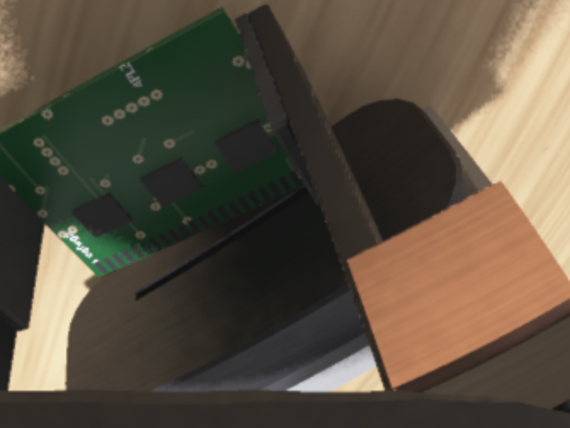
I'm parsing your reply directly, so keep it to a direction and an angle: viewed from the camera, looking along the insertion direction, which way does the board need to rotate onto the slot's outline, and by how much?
counterclockwise 2°
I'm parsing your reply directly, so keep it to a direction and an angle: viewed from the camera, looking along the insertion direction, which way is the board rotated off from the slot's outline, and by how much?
clockwise 2°
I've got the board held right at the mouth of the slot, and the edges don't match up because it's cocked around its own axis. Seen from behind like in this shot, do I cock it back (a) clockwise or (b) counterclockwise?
b
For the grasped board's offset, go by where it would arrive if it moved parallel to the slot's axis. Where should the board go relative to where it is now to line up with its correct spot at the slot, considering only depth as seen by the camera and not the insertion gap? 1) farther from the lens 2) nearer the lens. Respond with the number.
2
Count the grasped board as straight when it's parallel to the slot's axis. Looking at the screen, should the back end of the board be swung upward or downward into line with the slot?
downward
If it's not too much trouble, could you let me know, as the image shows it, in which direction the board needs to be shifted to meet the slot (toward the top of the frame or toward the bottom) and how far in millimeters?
Toward the top of the frame, 3 mm
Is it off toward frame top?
No
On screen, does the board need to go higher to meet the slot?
Yes
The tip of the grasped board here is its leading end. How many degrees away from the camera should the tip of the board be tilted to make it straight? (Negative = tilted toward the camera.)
-4°
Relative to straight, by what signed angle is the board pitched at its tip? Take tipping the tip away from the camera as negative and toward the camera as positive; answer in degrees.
-4°
